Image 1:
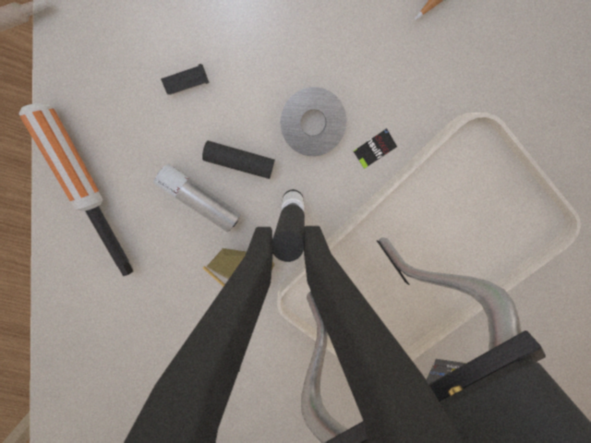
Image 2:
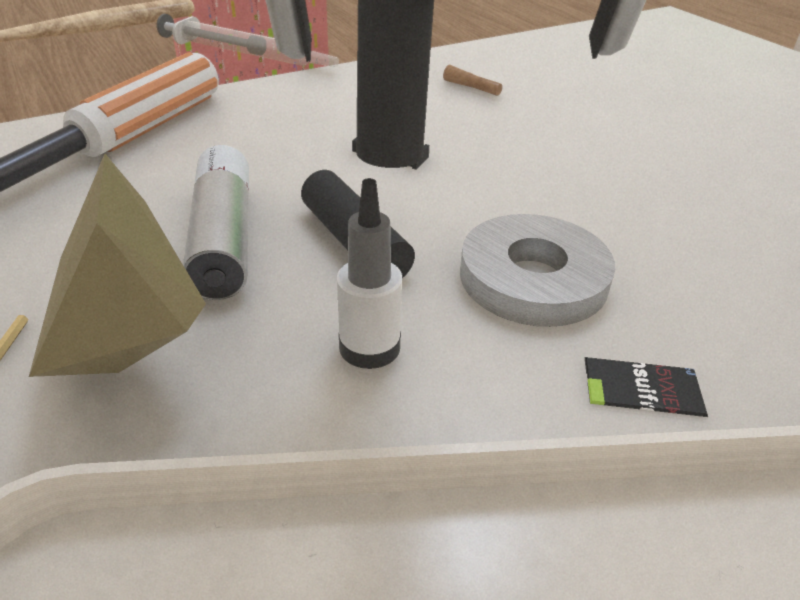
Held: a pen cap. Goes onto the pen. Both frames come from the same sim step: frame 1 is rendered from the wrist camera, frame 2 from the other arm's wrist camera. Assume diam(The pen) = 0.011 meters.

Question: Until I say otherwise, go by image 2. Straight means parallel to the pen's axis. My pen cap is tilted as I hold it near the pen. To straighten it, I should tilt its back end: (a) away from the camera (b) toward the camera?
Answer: b

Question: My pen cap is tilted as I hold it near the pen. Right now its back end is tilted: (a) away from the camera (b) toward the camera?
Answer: a

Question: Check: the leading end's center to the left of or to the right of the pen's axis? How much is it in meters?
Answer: 0.0046 m right

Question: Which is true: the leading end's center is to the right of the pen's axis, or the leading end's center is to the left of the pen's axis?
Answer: Right

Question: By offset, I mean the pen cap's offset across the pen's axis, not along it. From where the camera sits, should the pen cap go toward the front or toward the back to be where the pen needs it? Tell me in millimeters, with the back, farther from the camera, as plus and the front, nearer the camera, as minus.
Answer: -4.9 mm

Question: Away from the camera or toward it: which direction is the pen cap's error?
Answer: Away from the camera.

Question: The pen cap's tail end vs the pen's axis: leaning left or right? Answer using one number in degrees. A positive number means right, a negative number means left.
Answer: 1
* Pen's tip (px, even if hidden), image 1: [292, 223]
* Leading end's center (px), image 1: [292, 216]
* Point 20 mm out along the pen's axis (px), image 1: [292, 236]
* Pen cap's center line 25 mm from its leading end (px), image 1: [290, 229]
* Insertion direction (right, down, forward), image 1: [0.00, -0.37, 0.93]
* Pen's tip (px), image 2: [369, 181]
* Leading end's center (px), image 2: [389, 154]
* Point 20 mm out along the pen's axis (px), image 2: [368, 96]
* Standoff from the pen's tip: 0.0042 m
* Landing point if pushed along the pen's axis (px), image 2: [389, 171]
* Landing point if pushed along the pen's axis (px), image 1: [292, 213]
